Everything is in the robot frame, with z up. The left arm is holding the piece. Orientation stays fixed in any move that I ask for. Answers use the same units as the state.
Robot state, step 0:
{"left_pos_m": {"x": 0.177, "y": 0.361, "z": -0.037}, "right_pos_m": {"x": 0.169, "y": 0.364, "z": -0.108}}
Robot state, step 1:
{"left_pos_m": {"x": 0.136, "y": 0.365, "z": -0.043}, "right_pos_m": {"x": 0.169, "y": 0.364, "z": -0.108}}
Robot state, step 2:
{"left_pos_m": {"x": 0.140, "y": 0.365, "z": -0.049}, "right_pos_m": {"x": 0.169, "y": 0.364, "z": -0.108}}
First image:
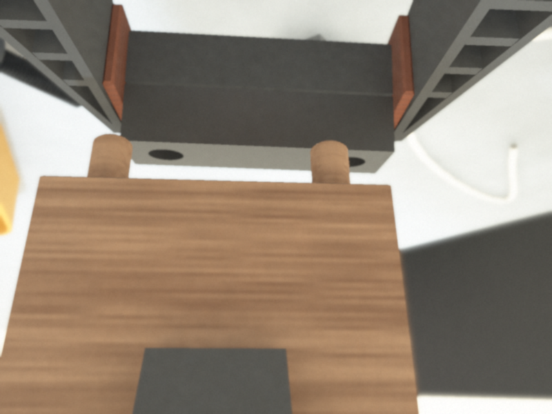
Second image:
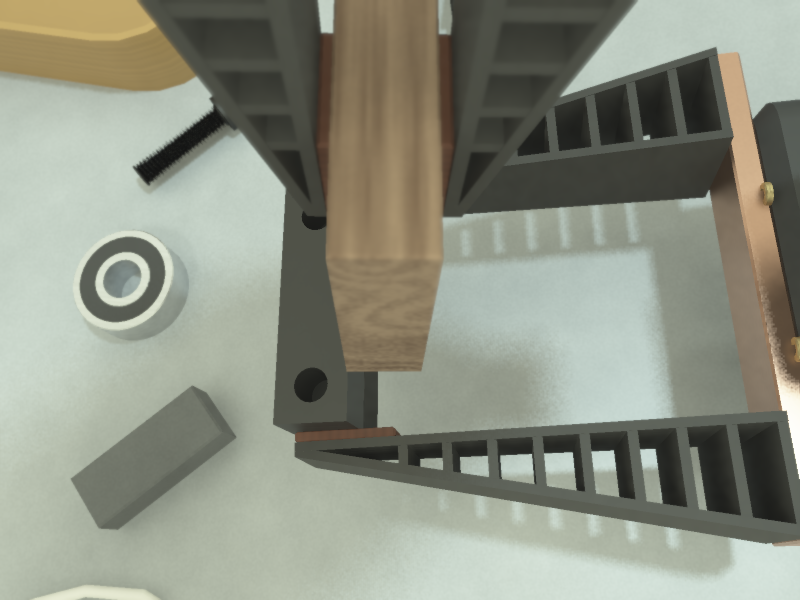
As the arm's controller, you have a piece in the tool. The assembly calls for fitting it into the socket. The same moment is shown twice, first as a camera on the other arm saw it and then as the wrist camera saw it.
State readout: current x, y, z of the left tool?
{"x": 0.140, "y": 0.365, "z": -0.049}
